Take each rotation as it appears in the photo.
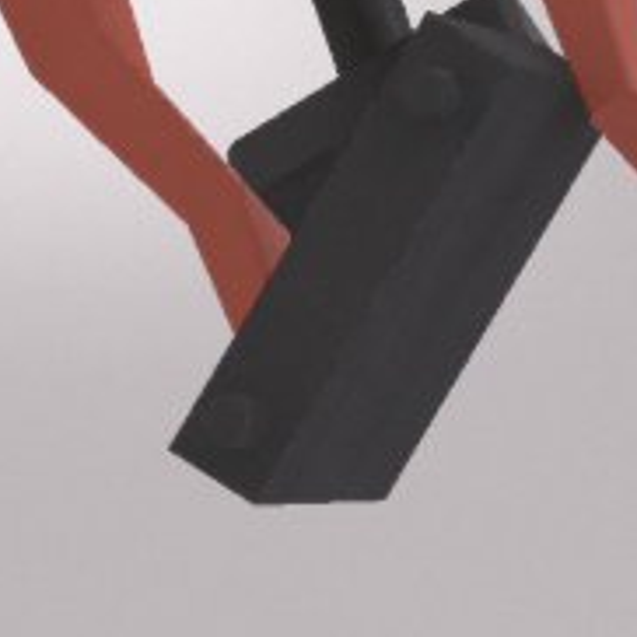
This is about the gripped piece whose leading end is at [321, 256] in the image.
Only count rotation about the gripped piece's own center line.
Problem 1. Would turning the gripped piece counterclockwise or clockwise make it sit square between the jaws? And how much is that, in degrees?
Clockwise, 27°
